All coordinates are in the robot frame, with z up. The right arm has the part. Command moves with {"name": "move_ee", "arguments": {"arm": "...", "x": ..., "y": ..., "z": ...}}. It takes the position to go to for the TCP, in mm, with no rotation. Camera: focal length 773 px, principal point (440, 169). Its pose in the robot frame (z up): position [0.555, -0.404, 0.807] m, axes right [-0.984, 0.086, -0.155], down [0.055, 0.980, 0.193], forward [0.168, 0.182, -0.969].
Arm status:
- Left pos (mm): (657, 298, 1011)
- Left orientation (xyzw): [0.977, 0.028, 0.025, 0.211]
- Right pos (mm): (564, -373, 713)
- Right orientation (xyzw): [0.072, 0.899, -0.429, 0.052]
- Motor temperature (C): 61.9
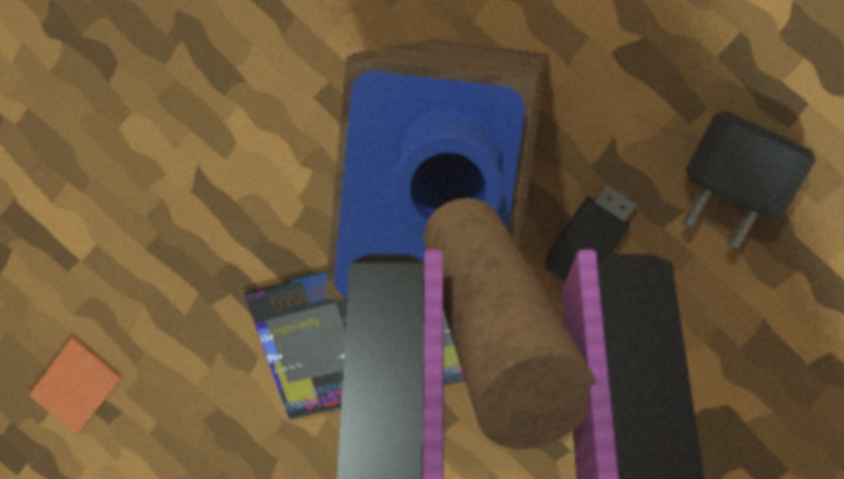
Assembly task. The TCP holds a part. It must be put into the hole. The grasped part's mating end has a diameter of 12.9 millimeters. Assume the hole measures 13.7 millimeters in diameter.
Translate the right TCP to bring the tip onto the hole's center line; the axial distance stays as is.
{"name": "move_ee", "arguments": {"arm": "right", "x": 566, "y": -373, "z": 713}}

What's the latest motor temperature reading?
61.9 C

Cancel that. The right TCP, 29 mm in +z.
{"name": "move_ee", "arguments": {"arm": "right", "x": 564, "y": -373, "z": 742}}
